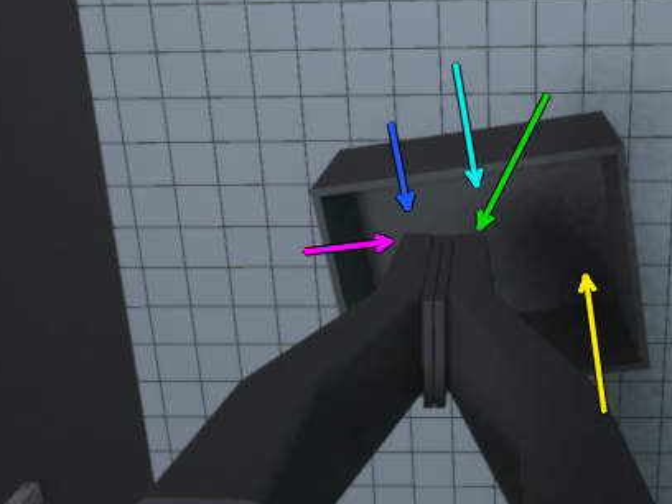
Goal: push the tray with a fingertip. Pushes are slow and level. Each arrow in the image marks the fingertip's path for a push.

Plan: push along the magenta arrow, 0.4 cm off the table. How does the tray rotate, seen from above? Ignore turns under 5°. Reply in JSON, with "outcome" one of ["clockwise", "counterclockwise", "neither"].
{"outcome": "neither"}
